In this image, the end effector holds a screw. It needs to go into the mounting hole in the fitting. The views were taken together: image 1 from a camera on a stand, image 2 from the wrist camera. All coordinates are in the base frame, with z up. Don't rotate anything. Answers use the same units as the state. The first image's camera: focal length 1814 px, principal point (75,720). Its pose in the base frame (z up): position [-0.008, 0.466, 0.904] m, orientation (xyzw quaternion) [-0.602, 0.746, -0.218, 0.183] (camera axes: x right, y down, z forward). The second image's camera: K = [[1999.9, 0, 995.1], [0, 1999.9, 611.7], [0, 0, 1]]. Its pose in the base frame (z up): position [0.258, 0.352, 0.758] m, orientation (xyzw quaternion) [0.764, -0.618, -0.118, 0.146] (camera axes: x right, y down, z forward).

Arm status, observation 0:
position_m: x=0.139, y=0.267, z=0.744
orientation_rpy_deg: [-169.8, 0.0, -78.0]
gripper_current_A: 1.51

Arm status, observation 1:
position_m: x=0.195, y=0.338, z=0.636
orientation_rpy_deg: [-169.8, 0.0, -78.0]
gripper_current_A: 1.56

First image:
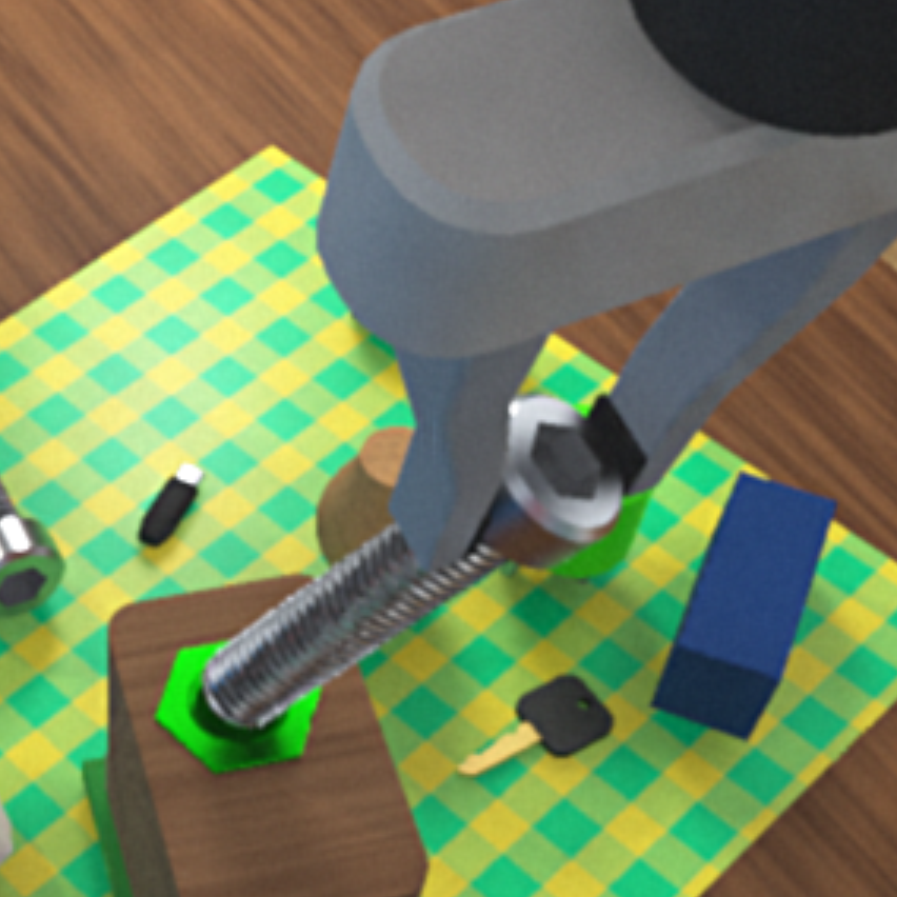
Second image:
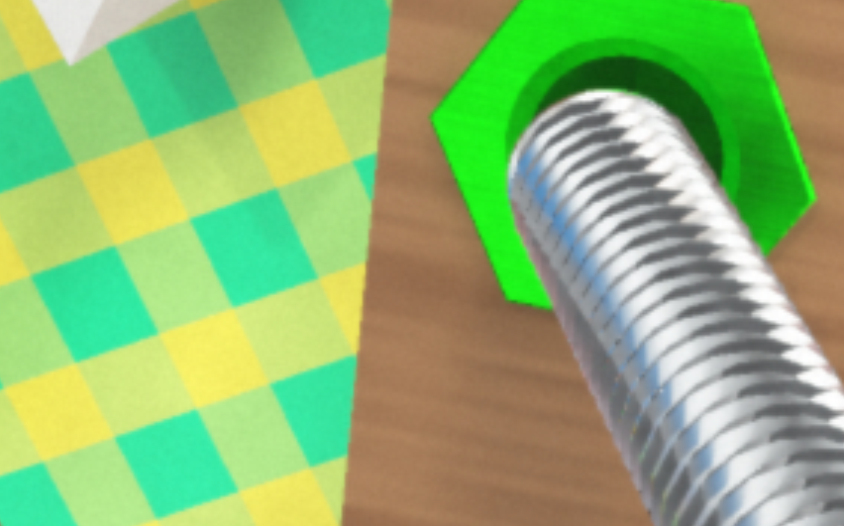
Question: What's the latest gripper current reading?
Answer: 1.56 A
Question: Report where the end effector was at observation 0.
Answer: x=0.139, y=0.267, z=0.744
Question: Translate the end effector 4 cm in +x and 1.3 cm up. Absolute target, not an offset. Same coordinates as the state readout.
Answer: x=0.235, y=0.338, z=0.649
